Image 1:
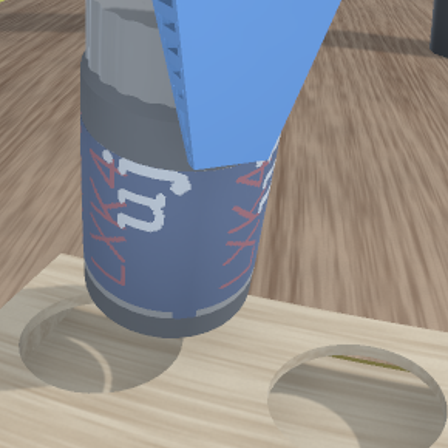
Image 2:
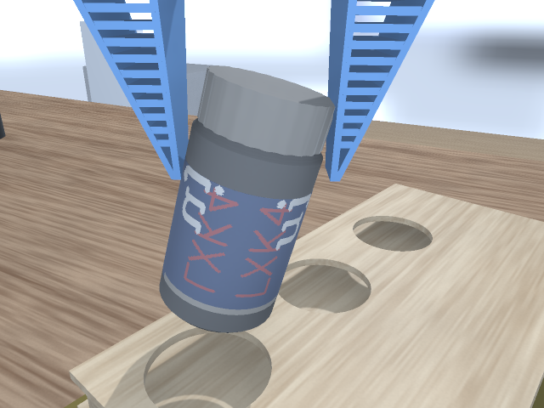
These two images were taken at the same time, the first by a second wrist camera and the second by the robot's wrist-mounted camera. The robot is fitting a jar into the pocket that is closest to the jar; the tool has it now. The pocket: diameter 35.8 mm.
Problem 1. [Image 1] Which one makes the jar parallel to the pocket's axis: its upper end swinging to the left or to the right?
Left
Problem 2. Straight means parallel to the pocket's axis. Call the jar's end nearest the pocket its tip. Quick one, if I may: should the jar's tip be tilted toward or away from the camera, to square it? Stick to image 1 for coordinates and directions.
Toward
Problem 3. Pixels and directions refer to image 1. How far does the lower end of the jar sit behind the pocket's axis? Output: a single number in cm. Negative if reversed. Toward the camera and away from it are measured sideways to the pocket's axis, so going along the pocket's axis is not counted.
0.26
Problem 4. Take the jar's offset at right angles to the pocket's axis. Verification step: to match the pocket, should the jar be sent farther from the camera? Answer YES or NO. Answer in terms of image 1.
NO
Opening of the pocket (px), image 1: [100, 338]
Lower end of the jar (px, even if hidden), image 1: [167, 279]
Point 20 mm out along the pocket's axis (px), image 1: [93, 259]
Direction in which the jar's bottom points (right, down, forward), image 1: [-0.10, 0.79, 0.60]
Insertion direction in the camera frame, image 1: [-0.01, 0.92, 0.40]
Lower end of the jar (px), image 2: [216, 297]
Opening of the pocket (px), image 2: [208, 366]
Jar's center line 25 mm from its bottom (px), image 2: [235, 226]
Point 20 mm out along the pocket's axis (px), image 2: [205, 308]
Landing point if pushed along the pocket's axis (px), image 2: [217, 331]
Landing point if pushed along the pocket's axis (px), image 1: [168, 327]
